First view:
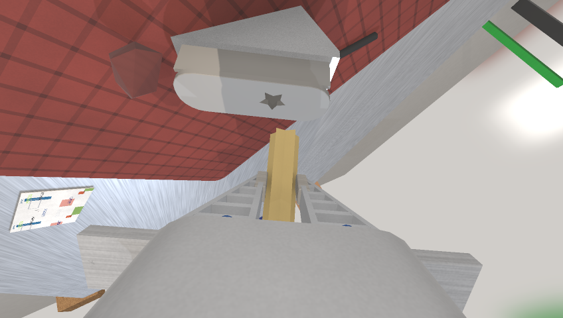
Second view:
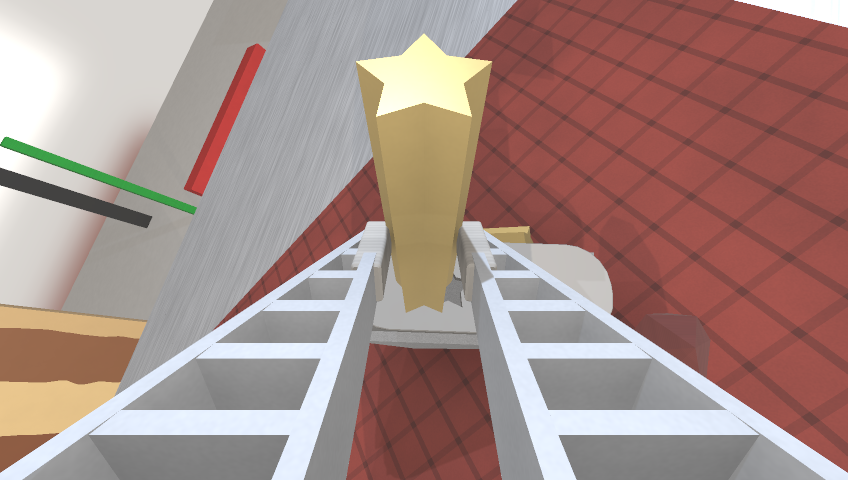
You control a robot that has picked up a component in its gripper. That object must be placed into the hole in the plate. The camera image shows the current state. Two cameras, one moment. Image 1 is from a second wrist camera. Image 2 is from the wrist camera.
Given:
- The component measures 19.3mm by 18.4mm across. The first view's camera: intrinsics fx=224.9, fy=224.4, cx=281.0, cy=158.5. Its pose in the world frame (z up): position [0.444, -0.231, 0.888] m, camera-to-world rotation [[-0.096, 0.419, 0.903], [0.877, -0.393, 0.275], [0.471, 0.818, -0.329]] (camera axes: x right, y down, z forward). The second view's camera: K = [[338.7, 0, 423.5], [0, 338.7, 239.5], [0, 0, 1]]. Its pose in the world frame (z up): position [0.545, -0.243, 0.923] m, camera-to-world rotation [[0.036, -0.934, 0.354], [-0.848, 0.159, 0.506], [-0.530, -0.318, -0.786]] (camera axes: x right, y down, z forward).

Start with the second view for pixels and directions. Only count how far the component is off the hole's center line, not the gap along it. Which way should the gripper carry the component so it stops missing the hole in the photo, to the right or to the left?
It should carry it to the right.

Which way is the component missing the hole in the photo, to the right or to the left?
It's missing it to the left.

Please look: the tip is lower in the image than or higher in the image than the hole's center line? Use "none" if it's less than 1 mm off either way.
Lower

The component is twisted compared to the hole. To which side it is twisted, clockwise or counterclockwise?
Counterclockwise

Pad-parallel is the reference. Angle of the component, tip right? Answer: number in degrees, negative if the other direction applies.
0.0

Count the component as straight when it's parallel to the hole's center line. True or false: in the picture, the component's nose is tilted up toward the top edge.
False

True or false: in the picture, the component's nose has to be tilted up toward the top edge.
True

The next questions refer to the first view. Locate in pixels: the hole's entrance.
(272, 101)

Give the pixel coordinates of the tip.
(285, 133)

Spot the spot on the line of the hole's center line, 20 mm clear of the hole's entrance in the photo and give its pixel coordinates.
(270, 123)

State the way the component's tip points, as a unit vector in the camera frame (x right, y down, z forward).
[0.07, -0.96, 0.28]

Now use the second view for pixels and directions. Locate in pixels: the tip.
(424, 289)

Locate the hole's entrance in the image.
(448, 287)

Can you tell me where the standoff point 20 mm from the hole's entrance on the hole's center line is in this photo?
(451, 275)

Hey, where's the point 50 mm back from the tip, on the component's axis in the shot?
(424, 202)

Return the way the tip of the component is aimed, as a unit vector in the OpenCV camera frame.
[0.00, 0.50, 0.87]

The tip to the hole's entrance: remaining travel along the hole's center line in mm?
32.4 mm

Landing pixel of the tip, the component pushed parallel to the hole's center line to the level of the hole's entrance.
(424, 305)

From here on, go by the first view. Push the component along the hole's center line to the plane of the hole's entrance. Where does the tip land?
(287, 95)

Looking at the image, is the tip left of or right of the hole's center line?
Right

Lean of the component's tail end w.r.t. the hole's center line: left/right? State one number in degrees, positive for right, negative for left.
-0.5
